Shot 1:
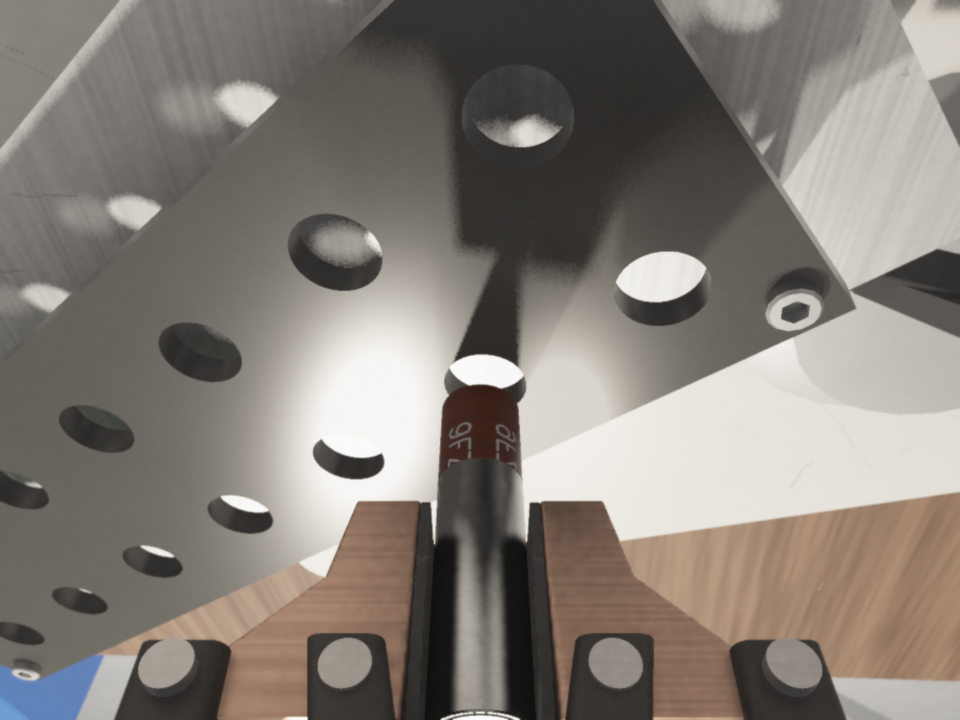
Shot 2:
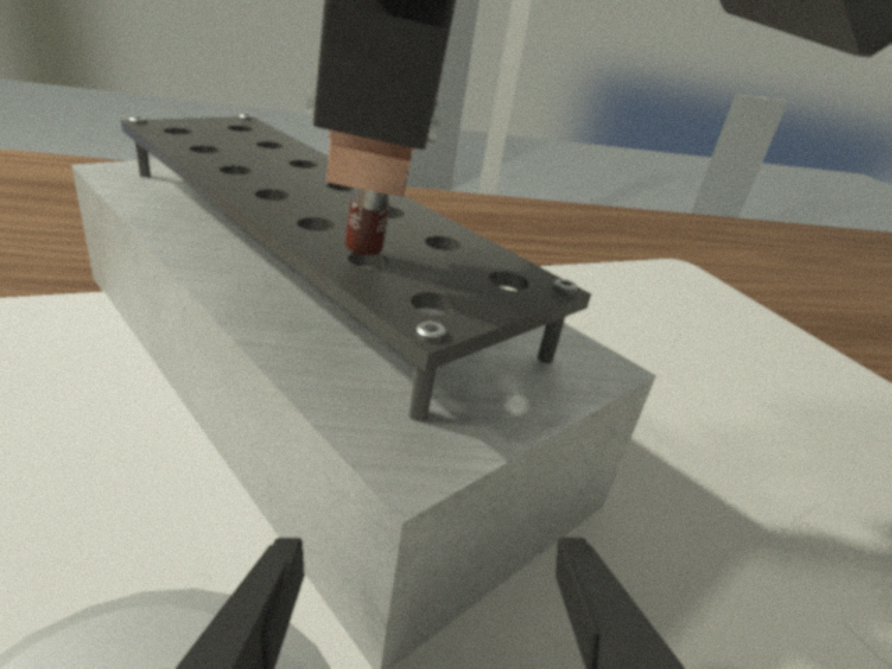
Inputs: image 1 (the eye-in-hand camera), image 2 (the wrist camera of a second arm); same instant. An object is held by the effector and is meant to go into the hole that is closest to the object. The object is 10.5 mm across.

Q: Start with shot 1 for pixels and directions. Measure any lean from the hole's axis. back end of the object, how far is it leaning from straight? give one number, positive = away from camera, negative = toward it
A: -5°
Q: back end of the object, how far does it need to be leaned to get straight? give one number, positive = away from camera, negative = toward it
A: +5°
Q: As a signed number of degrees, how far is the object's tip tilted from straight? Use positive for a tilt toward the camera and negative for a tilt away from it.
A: -5°
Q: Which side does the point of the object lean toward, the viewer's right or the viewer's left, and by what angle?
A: The viewer's left, 4°
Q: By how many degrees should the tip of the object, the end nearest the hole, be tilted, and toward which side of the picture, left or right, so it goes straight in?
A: 4° to the right
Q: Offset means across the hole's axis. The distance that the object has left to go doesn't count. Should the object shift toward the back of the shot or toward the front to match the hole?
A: Toward the front
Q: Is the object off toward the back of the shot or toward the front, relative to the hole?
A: Toward the back
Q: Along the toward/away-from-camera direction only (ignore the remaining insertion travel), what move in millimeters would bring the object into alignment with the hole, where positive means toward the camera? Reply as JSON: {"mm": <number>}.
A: {"mm": 1.6}
